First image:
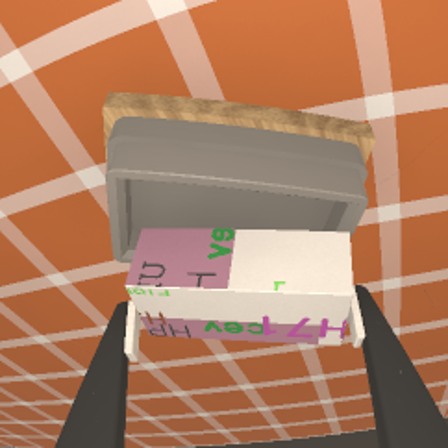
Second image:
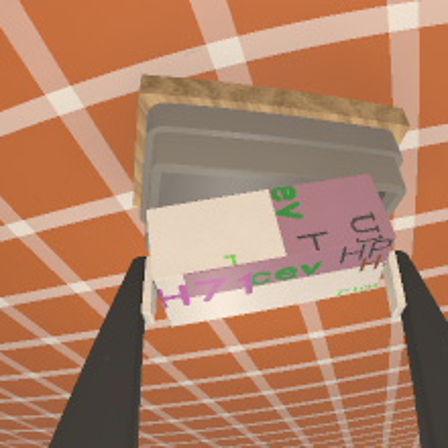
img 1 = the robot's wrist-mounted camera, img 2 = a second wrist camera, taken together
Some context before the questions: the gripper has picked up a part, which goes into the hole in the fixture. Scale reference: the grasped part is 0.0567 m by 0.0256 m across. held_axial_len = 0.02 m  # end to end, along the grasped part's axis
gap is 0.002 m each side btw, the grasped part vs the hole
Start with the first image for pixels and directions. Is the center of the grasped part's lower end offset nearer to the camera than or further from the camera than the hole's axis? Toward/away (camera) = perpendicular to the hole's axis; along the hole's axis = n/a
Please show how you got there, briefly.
The first image: leading end at (246, 258), hole at (232, 231)
The second image: leading end at (260, 220), hole at (272, 221)
Let g be the gap along the axis, d the offset away from the first image's camera, and s the offset to the right in the first image
s ≈ 4.0 mm
In the first image it looks 7.7 mm out along the axis: 0.75 g + 0.66 d - 0.01 s = 7.7
In the second image it looks -0.7 mm out along the axis: 0.8 g - 0.59 d - 0.1 s = -0.7
Solving: g = 4.5 mm, d = 6.6 mm
Answer: Further

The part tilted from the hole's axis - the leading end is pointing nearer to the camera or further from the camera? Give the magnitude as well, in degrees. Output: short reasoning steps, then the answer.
Leading end at (246, 258)
20 mm back along its center line: (239, 317)
If it were straight, that would be at (247, 318)
The difference has a component of 0.3 px nearer to the camera
At about 1.92 px/mm, that's 0.3 / 1.92 = 0.2 mm
Its rear end leans asin(0.2 / 20) = 1° that way, so its leading end points further from the camera
Answer: 1° further

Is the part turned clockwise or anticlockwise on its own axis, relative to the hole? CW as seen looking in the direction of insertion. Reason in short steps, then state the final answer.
Across its leading end, its midline runs from (152, 256) to (344, 261)
Matched to the hole, that would run from (150, 241) to (339, 275)
So it's rolled about 14° anticlockwise
Answer: Anticlockwise

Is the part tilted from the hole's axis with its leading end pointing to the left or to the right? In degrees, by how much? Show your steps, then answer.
Leading end at (246, 258)
20 mm back along its center line: (239, 317)
If it were straight, that would be at (247, 318)
The difference has a component of 8.2 px to the left
At about 3.79 px/mm, that's 8.2 / 3.79 = 2.2 mm
Its rear end leans asin(2.2 / 20) = 6° that way, so its leading end points to the right
Answer: 6° right
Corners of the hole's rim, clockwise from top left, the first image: (123, 184), (350, 208), (319, 271), (127, 254)
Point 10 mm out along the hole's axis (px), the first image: (232, 259)
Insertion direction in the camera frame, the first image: [0.02, -0.82, 0.57]
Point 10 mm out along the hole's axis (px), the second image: (275, 250)
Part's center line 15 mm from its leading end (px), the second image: (272, 268)
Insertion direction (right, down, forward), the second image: [-0.07, -0.82, 0.56]
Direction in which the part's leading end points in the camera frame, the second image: [-0.18, -0.82, 0.54]
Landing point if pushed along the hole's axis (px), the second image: (259, 207)
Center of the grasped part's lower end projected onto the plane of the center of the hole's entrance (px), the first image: (246, 246)

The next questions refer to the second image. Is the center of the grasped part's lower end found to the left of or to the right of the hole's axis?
Left

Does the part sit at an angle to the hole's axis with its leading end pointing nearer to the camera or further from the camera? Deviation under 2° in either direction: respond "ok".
ok
